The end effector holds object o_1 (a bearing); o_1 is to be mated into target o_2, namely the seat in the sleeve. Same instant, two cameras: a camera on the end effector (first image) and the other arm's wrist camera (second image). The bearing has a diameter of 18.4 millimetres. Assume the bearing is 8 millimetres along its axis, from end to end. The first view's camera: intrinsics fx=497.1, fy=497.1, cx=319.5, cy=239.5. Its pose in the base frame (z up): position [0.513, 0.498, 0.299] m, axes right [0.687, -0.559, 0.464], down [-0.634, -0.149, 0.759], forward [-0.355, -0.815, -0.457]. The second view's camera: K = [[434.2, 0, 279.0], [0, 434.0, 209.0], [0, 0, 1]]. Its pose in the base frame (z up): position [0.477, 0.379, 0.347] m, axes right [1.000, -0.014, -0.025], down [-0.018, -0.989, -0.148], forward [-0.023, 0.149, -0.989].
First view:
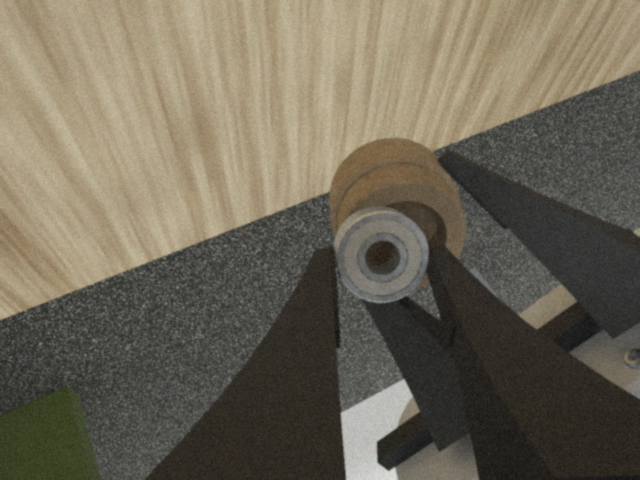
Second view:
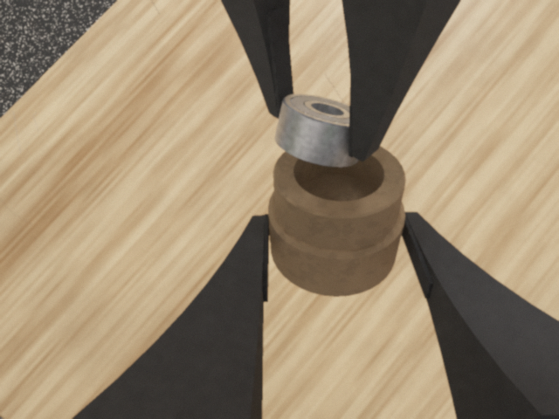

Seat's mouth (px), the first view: [403, 240]
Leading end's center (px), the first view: [376, 249]
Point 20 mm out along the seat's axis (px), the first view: [421, 295]
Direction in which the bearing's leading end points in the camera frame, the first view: [-0.02, -0.19, 0.98]
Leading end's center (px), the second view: [316, 147]
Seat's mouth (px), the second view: [338, 171]
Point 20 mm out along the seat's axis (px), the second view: [345, 82]
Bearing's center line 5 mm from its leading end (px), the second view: [323, 124]
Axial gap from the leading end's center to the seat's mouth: 3.2 mm
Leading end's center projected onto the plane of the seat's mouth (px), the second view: [316, 159]
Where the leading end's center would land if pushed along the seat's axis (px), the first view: [375, 241]

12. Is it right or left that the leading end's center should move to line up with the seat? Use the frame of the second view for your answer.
Right

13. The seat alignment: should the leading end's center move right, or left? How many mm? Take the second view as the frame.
4.9 mm right

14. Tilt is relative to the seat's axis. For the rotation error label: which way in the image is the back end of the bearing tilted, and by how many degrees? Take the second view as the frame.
Right, 13°

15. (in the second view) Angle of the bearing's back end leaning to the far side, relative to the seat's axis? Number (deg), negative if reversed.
15

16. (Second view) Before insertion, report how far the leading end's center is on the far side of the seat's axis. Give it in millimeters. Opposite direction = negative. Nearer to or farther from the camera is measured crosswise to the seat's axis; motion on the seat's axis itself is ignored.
3.8

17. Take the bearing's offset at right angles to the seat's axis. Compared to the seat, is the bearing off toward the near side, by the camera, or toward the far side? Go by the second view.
Toward the far side, 3.8 mm.
